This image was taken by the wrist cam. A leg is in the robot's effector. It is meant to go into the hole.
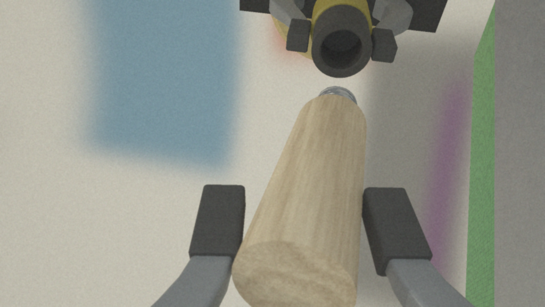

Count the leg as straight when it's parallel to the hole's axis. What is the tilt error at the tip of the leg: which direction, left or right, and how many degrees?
Right, 5°

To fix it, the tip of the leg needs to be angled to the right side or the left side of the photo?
It needs to be angled to the left side.

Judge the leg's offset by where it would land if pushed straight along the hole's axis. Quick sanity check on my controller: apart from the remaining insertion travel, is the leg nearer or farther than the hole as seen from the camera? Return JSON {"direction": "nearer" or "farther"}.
{"direction": "farther"}

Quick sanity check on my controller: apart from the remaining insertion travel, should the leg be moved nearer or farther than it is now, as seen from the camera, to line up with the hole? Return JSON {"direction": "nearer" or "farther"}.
{"direction": "nearer"}

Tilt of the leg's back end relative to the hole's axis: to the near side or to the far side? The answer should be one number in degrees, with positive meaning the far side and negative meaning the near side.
-10

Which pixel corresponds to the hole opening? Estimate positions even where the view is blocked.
[341, 51]

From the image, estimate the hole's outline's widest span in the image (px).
43 px

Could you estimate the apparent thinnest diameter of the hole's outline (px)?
39 px

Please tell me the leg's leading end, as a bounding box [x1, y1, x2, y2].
[316, 86, 356, 122]

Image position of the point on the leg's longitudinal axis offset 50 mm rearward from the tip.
[317, 181]

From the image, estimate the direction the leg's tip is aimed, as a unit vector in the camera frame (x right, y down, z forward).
[0.25, -0.50, 0.83]

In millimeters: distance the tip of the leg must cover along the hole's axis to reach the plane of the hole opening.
25.3 mm

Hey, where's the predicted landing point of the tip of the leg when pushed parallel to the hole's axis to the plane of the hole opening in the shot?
[336, 73]
